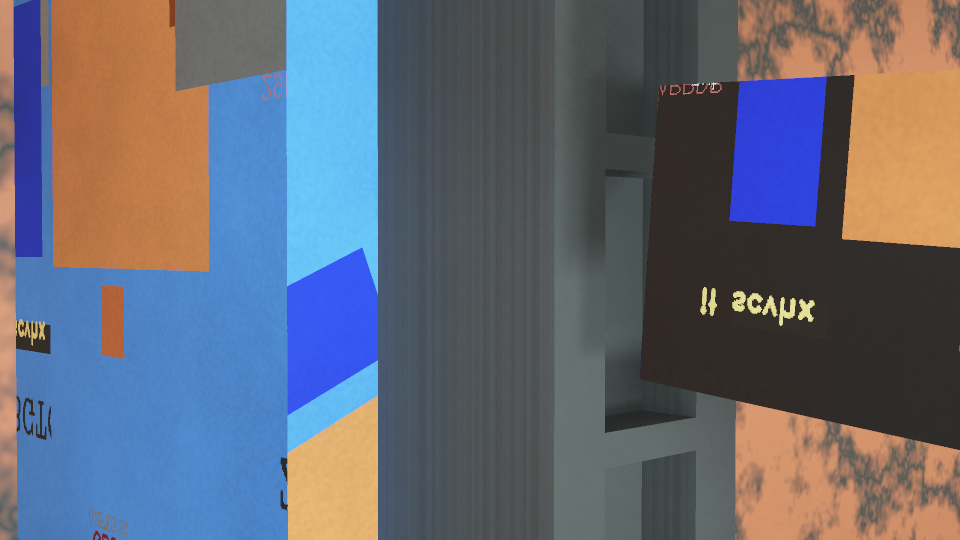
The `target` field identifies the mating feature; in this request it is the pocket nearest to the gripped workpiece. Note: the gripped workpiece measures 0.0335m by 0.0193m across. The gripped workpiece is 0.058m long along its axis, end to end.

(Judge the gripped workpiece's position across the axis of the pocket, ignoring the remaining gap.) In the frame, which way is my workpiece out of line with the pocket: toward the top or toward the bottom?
top
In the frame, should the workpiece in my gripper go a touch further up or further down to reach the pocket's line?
down
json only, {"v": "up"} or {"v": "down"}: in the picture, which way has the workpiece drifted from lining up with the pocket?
{"v": "up"}
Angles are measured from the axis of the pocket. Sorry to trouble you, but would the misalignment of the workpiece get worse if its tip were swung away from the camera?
Yes
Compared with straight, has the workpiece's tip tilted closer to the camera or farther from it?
Farther from the camera.
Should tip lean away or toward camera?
toward
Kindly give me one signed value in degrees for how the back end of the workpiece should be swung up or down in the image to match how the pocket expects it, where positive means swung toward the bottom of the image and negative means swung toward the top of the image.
-4°
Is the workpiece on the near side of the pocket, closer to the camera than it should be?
Yes
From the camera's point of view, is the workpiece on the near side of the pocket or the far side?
The near side.
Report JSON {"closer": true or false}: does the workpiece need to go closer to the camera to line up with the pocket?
{"closer": false}
